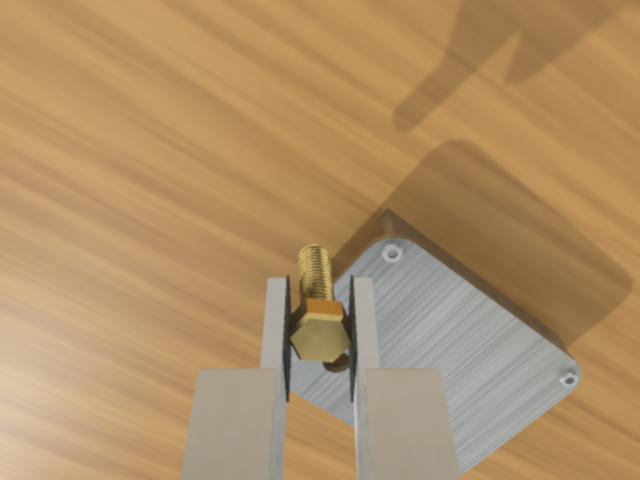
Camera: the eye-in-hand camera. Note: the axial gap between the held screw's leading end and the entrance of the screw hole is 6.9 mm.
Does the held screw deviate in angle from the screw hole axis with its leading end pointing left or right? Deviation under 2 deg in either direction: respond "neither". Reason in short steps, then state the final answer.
Leading end at (314, 256)
30 mm back along its center line: (320, 334)
If it were straight, that would be at (312, 329)
The difference has a component of 7.3 px right
At about 4.85 px/mm, that's 7.3 / 4.85 = 1.5 mm
Its tail end leans asin(1.5 / 30) = 3° that way, so its leading end points left
Answer: Left
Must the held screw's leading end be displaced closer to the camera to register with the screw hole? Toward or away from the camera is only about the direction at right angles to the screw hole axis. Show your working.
Leading end at (314, 256), screw hole at (336, 362)
Gap along the axis ≈ 6.9 mm
Pushed straight in, it lands at (314, 243)
Its miss has a component of 118.2 px closer to the camera
Scale that way ≈ 2.96 px/mm
Offset = 118.2 / 2.96 = 39.9 mm
Answer: No
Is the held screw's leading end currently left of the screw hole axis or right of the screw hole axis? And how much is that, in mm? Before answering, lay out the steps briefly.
Leading end at (314, 256), screw hole at (336, 362)
Gap along the axis ≈ 6.9 mm
Pushed straight in, it lands at (314, 243)
Its miss has a component of 19.8 px left
Scale that way ≈ 3.58 px/mm
Offset = 19.8 / 3.58 = 5.5 mm
Answer: 5.5 mm left
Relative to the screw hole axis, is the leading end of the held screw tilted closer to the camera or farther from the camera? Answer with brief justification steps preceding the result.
Leading end at (314, 256)
30 mm back along its center line: (320, 334)
If it were straight, that would be at (312, 329)
The difference has a component of 5.0 px farther from the camera
At about 3.9 px/mm, that's 5.0 / 3.9 = 1.3 mm
Its tail end leans asin(1.3 / 30) = 2° that way, so its leading end points closer to the camera
Answer: Closer
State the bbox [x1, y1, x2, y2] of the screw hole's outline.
[322, 350, 350, 372]
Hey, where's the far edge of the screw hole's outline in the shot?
(336, 372)
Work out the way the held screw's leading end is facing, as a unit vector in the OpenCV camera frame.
[-0.05, -0.51, 0.86]
